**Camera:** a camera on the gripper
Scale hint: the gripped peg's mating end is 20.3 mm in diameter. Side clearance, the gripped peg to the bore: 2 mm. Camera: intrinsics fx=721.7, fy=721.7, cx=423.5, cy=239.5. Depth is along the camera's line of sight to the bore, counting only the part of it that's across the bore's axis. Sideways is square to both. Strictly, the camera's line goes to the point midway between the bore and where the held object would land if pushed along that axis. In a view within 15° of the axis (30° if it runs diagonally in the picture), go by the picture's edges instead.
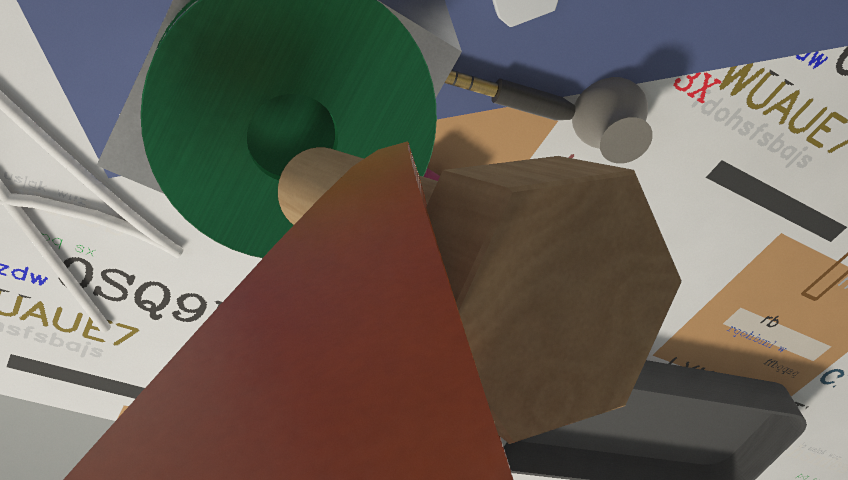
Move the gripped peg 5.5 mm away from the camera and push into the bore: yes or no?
No. That move goes the wrong way. Swing the gripped peg's rear end 13.6 degrees left and 3.2 degrees away from the camera, pivoting on its leading end. Move the gripped peg 5.5 mm towards the camera. Then slide it straight in.
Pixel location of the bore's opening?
[293, 139]
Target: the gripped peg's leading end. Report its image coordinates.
[319, 190]
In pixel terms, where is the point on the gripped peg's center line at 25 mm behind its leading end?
[360, 209]
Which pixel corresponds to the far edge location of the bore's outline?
[311, 178]
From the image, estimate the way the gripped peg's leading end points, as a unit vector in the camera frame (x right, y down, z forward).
[-0.46, -0.21, 0.86]
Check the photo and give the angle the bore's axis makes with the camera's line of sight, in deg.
15.5
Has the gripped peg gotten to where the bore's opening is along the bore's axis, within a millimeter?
No
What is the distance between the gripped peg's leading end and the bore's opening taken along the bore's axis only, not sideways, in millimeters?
30.0
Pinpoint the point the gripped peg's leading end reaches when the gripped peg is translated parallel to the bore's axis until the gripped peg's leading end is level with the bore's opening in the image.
[303, 156]
